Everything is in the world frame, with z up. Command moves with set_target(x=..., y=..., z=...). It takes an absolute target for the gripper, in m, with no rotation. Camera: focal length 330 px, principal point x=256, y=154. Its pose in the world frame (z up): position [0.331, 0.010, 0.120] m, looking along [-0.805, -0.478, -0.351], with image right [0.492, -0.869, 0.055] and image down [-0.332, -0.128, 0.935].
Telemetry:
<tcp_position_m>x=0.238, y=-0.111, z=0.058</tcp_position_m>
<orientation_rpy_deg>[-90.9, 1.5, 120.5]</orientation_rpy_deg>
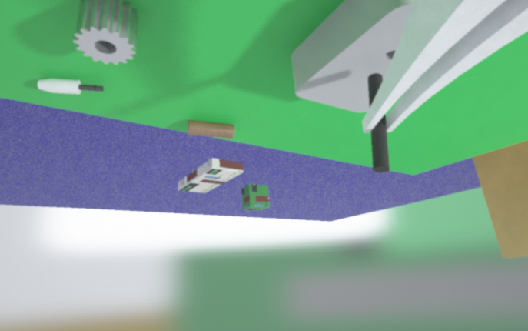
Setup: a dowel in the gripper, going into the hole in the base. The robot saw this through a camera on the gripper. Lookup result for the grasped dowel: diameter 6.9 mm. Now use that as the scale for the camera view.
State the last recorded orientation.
[-90.9, 1.5, 120.5]
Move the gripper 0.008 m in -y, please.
set_target(x=0.238, y=-0.119, z=0.058)
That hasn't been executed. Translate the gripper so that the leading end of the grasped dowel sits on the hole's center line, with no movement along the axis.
set_target(x=0.248, y=-0.113, z=0.058)
